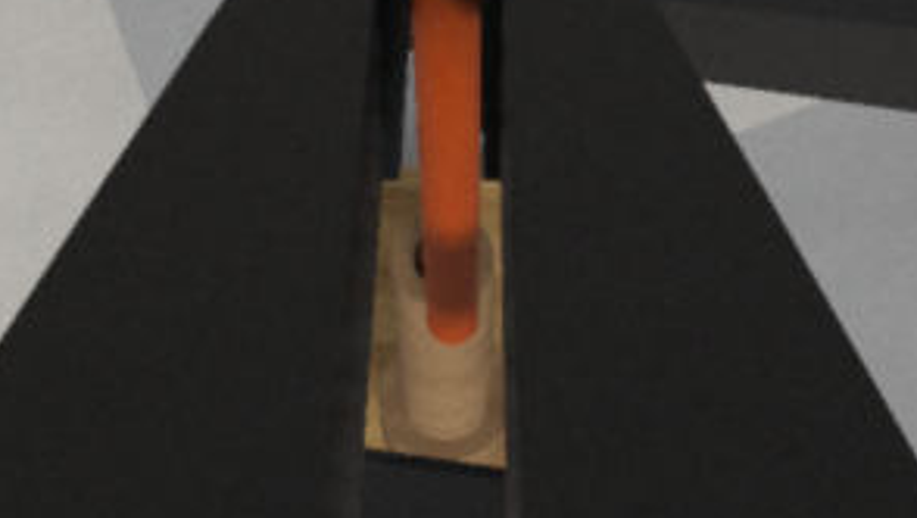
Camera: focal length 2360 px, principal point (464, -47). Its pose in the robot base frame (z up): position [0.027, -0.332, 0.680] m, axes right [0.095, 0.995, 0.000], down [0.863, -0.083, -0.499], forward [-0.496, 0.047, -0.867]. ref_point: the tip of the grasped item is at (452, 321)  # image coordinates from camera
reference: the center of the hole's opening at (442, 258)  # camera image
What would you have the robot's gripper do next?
Move the grasped item 0.7 mm left and 6.1 mm farther from the camera. Then guide it straight in.
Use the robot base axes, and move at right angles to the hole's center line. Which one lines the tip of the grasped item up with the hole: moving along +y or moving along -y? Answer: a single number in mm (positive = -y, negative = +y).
0.2
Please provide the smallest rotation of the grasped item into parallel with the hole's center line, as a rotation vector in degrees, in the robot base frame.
[0, 0, 0]
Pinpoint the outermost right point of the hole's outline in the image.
(473, 257)
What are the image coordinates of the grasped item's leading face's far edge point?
(452, 296)
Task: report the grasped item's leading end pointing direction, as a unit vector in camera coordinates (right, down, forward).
[0.00, 0.50, 0.87]
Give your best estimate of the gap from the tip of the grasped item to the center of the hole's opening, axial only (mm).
2.0 mm
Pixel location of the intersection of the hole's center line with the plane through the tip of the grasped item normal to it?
(442, 248)
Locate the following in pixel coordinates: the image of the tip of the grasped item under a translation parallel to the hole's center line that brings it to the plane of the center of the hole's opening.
(452, 330)
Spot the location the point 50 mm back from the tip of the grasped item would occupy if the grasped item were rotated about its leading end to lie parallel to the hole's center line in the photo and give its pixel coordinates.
(448, 14)
